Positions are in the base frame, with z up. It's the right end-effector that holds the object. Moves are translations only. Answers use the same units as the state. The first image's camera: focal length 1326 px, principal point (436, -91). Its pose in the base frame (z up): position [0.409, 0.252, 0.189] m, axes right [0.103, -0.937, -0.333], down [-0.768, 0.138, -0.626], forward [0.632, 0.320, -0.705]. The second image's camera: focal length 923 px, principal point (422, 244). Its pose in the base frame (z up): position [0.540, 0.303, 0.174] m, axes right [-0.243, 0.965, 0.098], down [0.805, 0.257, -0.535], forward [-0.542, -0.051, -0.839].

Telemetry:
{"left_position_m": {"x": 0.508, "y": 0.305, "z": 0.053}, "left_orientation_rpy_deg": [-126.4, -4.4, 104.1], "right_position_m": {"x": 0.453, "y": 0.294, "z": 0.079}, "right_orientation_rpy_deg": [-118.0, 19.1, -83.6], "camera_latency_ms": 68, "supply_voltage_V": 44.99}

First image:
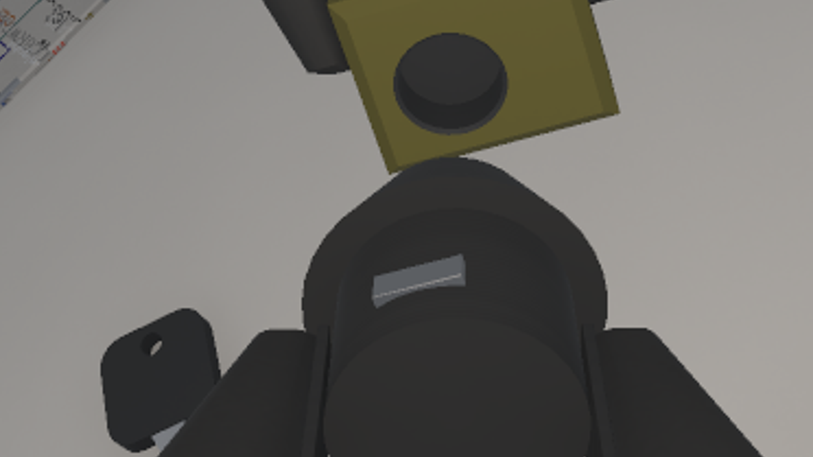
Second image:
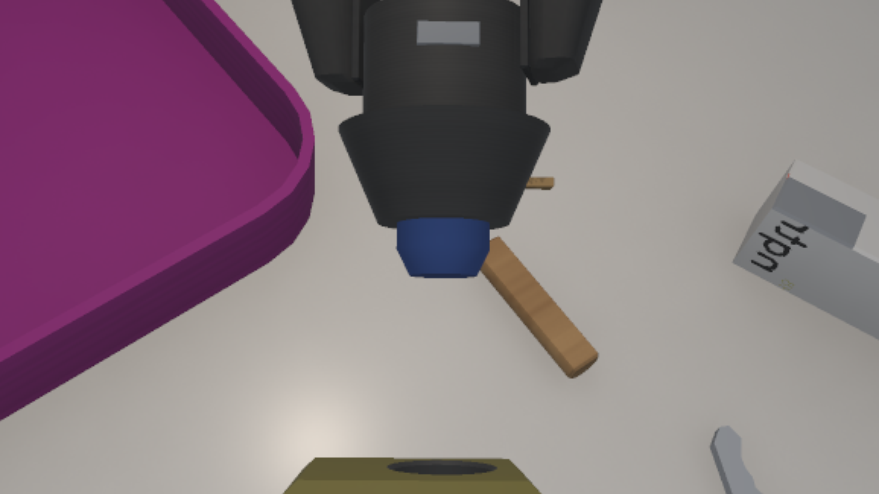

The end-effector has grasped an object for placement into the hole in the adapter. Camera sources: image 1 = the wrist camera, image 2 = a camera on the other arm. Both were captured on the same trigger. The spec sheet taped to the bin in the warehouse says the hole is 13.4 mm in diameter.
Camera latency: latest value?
68 ms
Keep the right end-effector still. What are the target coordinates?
{"x": 0.453, "y": 0.294, "z": 0.079}
